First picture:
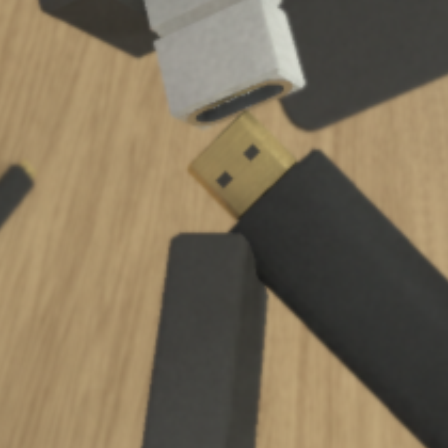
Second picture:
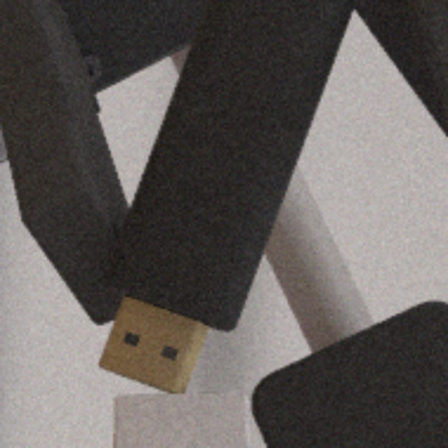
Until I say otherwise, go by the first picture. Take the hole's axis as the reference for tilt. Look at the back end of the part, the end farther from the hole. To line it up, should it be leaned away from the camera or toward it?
Toward it
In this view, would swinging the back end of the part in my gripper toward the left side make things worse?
No
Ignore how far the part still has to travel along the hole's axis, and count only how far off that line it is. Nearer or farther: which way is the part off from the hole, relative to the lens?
Farther
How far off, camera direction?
2.4 mm too far from the camera.
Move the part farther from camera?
No
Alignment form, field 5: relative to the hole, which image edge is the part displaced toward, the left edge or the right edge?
Left edge
